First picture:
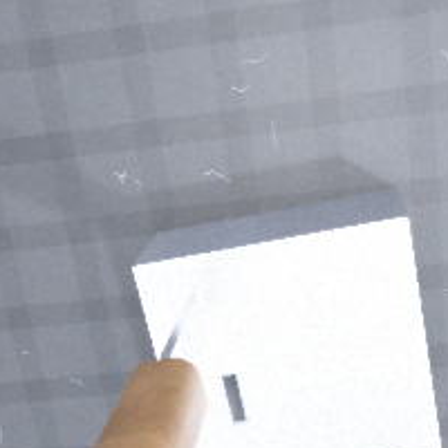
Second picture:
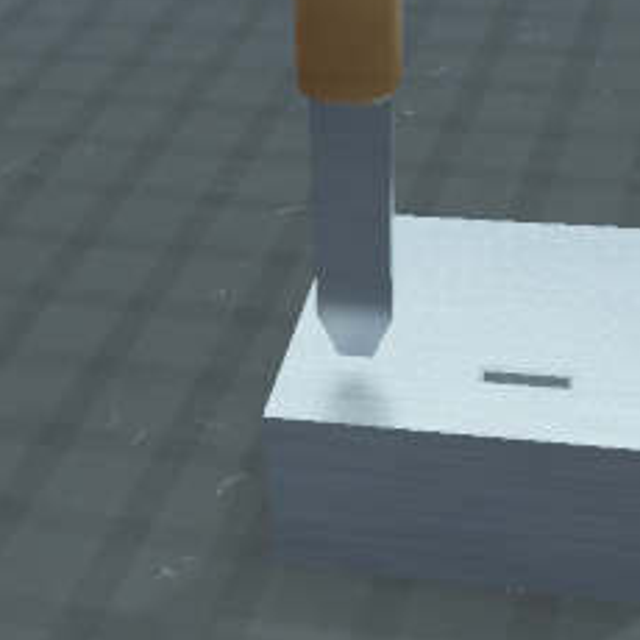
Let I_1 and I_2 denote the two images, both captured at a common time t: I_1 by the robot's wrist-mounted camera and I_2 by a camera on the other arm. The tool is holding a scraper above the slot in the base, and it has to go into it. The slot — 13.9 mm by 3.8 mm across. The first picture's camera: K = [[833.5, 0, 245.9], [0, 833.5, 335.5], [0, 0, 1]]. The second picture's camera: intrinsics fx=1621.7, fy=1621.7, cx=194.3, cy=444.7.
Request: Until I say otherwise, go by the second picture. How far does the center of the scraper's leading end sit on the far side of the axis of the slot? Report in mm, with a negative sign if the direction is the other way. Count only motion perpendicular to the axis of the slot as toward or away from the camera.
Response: 2.2

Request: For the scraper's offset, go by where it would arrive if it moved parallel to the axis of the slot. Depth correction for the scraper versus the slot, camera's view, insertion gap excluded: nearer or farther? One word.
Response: nearer

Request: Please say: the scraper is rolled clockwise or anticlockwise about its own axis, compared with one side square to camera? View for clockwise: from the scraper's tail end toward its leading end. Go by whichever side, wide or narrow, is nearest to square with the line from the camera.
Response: clockwise
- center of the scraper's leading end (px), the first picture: (203, 306)
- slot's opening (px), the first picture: (233, 399)
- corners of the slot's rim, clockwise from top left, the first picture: (221, 377), (235, 375), (246, 421), (232, 423)
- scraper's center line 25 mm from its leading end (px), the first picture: (188, 345)
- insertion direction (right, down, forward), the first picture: [0.09, -0.38, 0.92]
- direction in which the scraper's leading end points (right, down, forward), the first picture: [0.09, -0.38, 0.92]
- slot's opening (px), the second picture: (526, 376)
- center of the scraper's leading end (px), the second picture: (356, 354)
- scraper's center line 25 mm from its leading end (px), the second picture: (353, 222)
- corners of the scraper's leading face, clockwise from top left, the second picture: (339, 351), (374, 353), (372, 357), (338, 354)
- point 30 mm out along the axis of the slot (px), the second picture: (534, 215)
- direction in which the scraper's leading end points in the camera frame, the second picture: [0.08, 0.80, 0.59]
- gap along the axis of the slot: 2.7 mm
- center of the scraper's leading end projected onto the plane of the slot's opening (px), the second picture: (356, 367)
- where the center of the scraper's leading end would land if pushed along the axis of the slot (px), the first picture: (204, 302)
